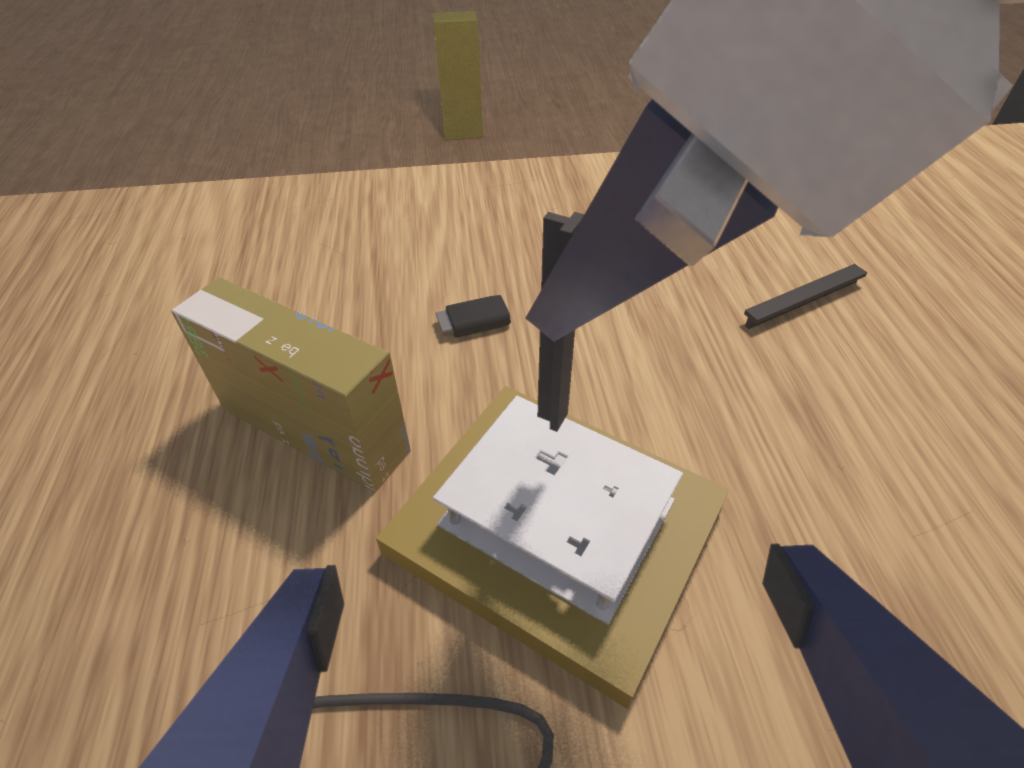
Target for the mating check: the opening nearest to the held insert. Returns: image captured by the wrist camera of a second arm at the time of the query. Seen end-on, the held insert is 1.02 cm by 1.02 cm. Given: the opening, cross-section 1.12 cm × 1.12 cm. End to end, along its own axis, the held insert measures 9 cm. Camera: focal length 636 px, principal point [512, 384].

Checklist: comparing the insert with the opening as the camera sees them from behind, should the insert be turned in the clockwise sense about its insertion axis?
Yes
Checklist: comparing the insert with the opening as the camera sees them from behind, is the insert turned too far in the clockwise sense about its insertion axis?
No
